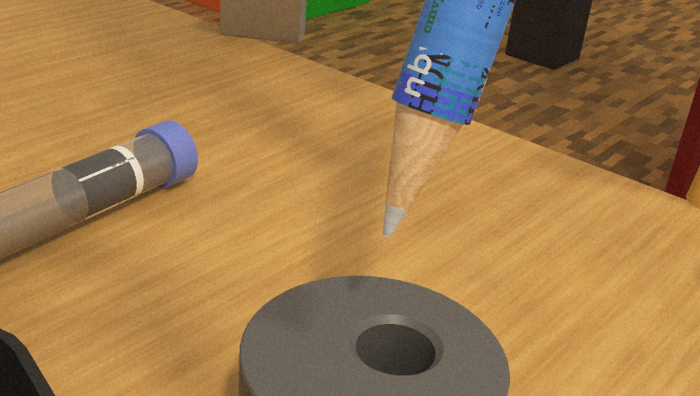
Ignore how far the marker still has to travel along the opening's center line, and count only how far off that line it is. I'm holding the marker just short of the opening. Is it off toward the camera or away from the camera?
It's off toward the camera.
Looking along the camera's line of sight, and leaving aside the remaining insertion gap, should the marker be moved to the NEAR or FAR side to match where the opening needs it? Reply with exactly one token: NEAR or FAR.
FAR
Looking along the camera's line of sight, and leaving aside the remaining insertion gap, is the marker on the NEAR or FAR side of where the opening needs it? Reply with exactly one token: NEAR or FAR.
NEAR
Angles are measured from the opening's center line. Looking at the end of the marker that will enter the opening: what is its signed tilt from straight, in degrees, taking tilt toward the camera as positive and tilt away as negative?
17°
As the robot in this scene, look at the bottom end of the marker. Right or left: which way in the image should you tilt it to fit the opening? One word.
right
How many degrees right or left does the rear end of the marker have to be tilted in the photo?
12° left.
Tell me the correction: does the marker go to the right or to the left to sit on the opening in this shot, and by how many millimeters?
To the right, 5 millimeters
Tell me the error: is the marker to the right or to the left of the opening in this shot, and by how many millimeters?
To the left, 5 millimeters
